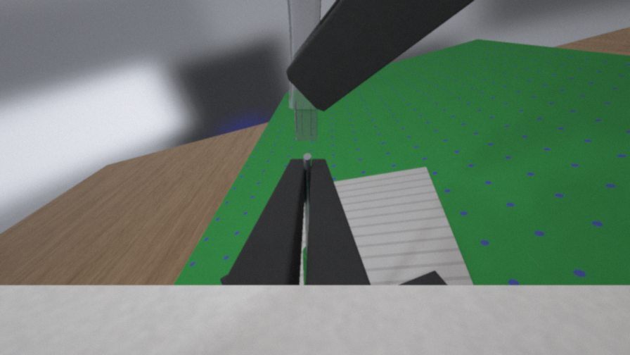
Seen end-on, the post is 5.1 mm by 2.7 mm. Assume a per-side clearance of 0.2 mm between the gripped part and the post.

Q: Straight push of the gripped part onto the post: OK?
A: Yes. It's lined up and straight, so slide it straight on.
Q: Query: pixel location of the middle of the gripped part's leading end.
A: (306,135)
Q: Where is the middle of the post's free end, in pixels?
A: (307,156)
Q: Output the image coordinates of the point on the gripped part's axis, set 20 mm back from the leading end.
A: (305,73)
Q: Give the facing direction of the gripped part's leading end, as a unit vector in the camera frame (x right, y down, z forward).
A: [0.00, 0.85, 0.53]
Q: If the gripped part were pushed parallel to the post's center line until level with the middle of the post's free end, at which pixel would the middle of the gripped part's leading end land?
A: (307,156)
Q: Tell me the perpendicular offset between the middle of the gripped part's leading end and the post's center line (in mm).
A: 0.0
